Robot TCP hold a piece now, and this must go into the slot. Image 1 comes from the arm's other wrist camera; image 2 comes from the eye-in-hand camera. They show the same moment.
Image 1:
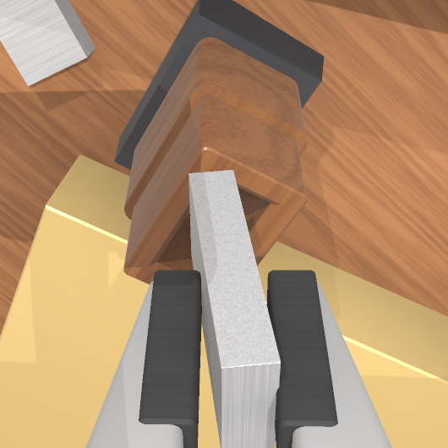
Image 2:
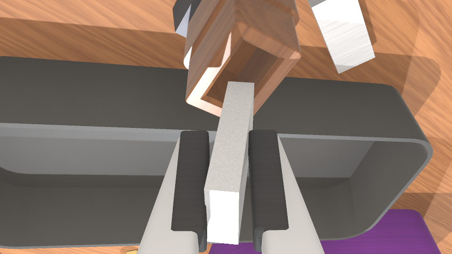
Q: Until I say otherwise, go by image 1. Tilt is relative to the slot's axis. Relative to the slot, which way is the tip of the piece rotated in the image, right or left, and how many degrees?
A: Left, 8 degrees

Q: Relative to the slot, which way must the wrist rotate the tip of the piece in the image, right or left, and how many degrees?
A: Right, 8 degrees

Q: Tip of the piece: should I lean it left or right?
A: Right.

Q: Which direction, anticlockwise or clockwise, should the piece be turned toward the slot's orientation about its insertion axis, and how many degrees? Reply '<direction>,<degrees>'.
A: clockwise,30

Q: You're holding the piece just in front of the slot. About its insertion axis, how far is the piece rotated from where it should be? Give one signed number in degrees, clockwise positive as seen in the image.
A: -30°

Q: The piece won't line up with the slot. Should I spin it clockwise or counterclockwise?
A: Spin it 30° clockwise.

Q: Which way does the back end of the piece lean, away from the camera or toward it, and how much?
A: Away from the camera, 4 degrees.

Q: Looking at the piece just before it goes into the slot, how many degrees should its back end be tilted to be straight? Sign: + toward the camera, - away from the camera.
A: +4°

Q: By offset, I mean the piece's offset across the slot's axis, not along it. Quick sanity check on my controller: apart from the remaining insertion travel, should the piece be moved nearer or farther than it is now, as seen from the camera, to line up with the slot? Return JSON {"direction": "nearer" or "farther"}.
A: {"direction": "farther"}

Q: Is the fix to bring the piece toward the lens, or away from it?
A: Away from the lens, 8.0 mm.

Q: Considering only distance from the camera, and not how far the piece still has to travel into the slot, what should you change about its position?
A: Move it farther from the camera
